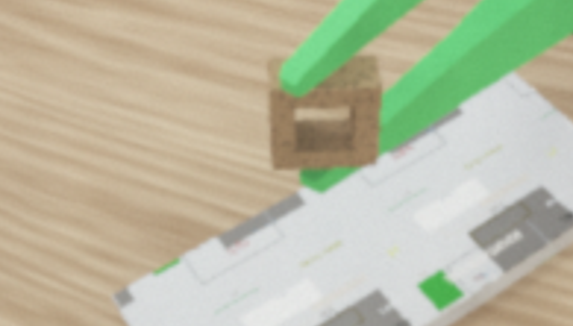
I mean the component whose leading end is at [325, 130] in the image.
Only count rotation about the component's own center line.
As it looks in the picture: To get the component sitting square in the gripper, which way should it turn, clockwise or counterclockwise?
counterclockwise

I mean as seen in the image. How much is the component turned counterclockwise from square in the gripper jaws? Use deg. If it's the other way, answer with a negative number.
-7.5
